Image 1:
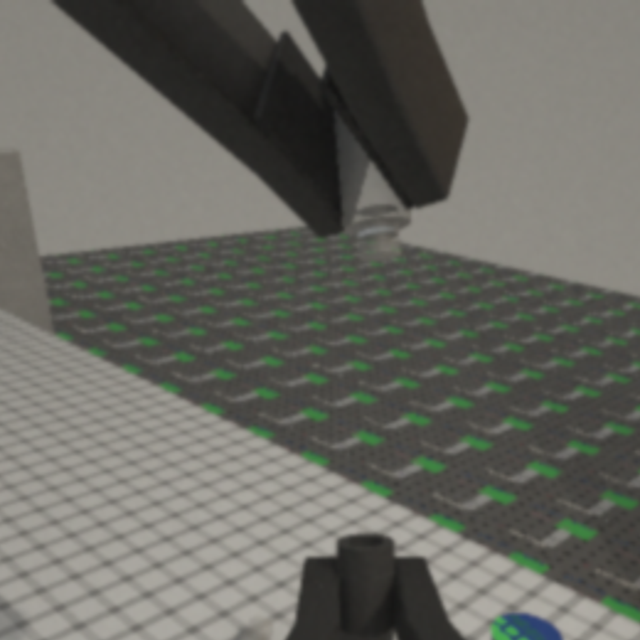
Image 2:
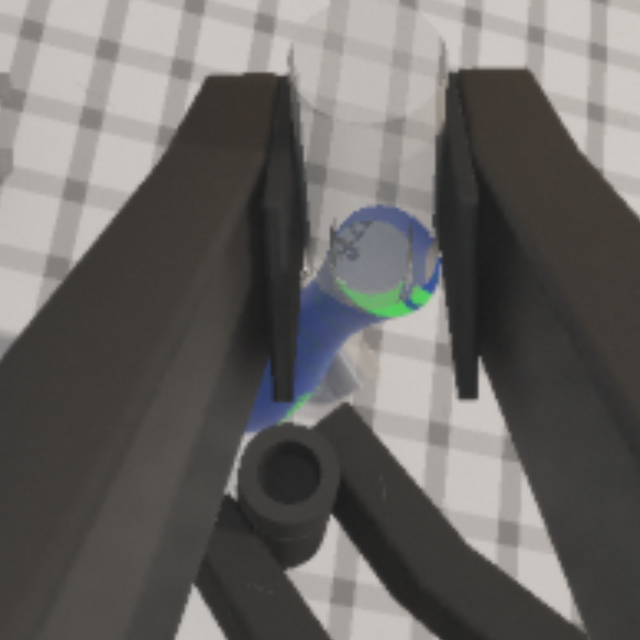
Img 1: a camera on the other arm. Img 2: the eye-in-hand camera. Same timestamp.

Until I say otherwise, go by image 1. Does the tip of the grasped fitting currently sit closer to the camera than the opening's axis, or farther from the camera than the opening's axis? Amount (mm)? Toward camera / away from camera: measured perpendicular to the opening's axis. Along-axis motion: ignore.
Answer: closer, 3.5 mm

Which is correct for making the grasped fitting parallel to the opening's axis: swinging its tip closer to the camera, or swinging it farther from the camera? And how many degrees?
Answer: farther, 6 degrees

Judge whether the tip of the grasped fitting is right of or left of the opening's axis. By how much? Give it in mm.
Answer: right, 3.6 mm

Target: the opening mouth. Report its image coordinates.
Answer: (365, 541)

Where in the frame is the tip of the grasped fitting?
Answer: (379, 256)

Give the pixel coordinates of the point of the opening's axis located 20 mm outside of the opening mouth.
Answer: (364, 462)

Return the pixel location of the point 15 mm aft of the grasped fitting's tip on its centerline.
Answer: (374, 177)

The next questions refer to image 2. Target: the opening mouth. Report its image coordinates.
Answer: (289, 472)

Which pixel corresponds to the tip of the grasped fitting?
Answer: (372, 276)

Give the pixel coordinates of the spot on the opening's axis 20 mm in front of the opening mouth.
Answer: (298, 420)

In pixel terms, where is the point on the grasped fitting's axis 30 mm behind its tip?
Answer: (368, 116)

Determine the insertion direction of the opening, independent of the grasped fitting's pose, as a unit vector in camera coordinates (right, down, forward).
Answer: [-0.08, 0.60, 0.79]

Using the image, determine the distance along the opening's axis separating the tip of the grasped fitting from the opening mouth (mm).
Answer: 64.4 mm

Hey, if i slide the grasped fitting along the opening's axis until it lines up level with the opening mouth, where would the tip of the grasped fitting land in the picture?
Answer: (323, 478)

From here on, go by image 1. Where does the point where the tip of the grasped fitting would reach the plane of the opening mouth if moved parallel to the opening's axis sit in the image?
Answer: (379, 545)
